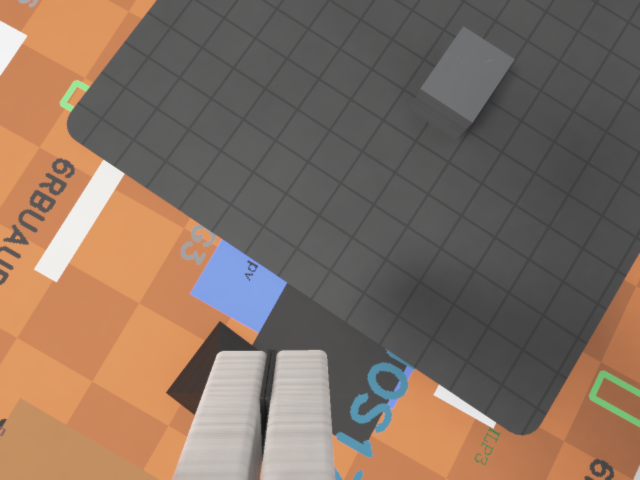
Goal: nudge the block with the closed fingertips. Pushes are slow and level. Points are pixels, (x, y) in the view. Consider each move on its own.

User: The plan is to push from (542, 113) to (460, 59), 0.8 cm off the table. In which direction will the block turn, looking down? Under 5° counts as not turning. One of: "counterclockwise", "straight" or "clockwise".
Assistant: counterclockwise

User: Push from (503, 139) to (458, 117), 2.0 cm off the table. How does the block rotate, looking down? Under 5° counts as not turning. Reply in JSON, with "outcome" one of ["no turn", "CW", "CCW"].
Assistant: {"outcome": "CW"}

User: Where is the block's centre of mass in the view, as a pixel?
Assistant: (459, 85)

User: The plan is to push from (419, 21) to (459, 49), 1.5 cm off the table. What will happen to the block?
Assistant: It slides, and turns clockwise by about 40° (seen from above).

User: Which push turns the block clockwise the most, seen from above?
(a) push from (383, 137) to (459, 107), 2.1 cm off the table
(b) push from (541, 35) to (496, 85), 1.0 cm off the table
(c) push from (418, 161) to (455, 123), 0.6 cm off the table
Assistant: (b)

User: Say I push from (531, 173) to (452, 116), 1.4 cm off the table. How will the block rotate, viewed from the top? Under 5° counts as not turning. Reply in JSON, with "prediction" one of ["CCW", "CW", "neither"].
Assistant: {"prediction": "CW"}

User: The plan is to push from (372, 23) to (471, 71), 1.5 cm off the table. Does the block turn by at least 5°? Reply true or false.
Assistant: true

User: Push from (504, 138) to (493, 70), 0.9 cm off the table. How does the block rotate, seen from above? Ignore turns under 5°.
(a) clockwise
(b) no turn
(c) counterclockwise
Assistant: c

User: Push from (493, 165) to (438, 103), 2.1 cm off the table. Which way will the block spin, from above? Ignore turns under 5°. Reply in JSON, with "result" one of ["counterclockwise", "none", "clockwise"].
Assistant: {"result": "clockwise"}
